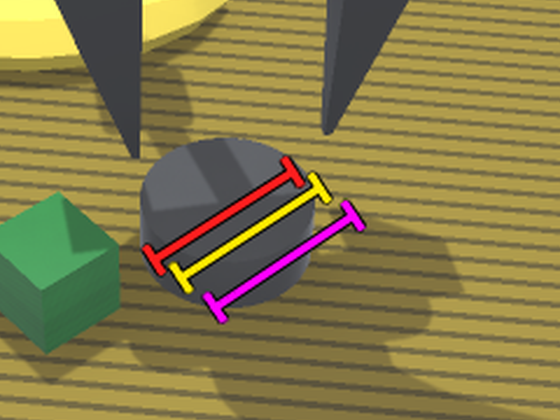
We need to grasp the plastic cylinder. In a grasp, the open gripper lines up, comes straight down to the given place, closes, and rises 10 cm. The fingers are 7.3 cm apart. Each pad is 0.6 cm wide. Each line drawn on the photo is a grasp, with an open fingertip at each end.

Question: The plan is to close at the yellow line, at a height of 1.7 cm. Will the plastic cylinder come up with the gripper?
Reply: Yes.
